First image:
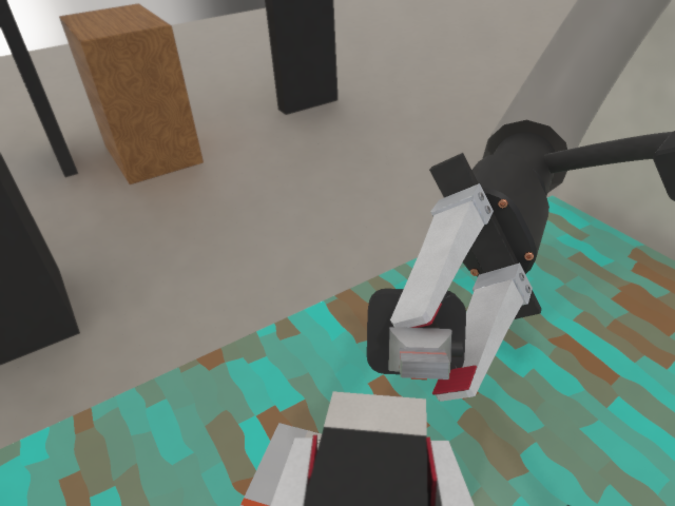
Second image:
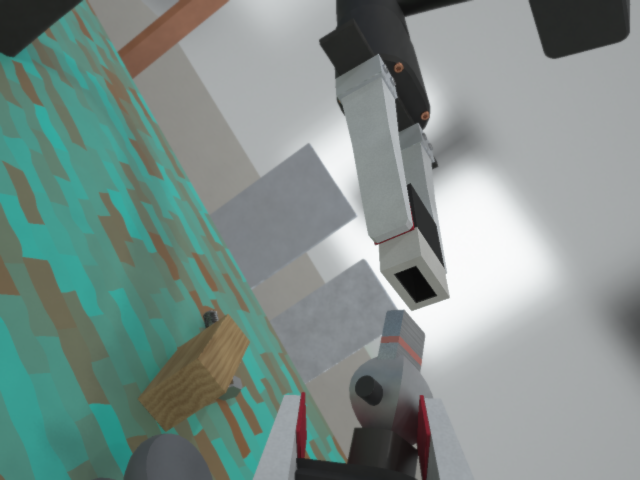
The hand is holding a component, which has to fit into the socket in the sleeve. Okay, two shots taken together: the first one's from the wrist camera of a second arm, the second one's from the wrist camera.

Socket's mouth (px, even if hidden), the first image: (378, 418)
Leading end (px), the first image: (425, 370)
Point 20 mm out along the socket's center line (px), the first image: (383, 379)
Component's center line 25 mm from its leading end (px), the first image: (419, 350)
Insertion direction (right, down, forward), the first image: [-0.13, 0.37, -0.92]
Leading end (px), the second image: (406, 321)
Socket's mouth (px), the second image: (416, 285)
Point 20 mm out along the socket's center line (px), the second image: (421, 328)
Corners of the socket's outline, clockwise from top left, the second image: (394, 274), (415, 266), (436, 295), (416, 302)
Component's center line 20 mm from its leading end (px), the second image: (396, 380)
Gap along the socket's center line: 27 mm
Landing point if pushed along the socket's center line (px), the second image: (400, 262)
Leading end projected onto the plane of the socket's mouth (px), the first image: (425, 421)
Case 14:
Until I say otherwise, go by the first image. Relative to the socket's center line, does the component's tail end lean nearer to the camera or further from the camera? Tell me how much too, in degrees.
16° further
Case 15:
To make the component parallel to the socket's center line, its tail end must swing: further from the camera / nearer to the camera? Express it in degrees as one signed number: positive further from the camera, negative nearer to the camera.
-16
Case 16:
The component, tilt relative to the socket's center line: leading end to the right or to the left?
Right
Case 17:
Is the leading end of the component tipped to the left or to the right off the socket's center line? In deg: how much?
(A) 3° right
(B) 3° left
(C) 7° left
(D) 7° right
A
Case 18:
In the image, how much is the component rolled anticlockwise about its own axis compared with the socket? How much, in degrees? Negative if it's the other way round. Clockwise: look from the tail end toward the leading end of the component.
-1
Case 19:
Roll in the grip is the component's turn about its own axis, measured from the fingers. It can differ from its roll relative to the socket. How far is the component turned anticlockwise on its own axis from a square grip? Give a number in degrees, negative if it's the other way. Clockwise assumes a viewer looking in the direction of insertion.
31
